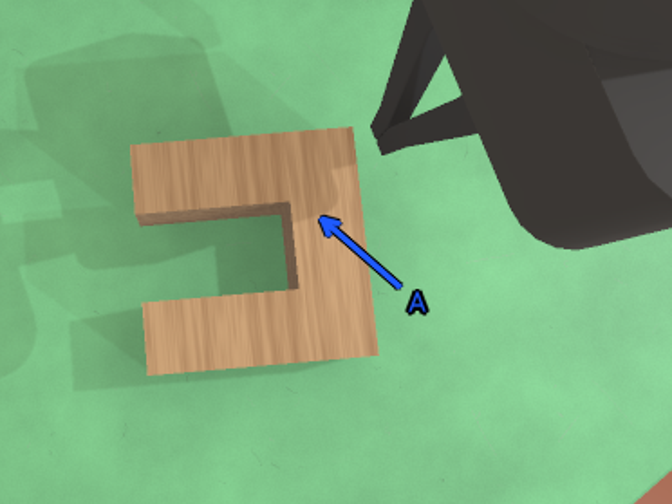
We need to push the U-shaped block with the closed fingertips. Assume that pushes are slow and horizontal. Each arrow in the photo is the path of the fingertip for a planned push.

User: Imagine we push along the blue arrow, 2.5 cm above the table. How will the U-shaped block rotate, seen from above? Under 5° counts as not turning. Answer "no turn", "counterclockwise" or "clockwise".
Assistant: counterclockwise
